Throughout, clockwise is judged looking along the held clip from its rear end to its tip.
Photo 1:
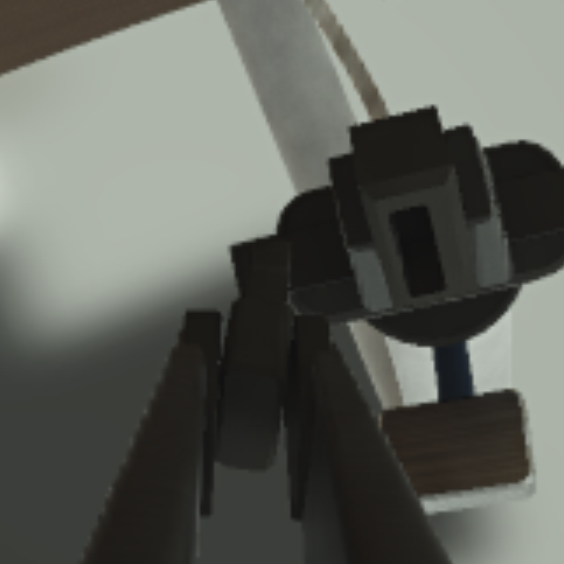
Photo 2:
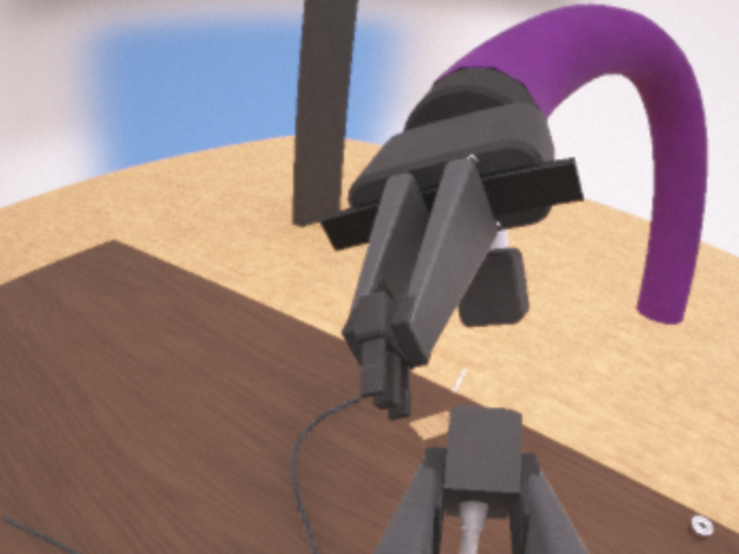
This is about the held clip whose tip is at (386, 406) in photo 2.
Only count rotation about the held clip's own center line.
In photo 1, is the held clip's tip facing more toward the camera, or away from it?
away
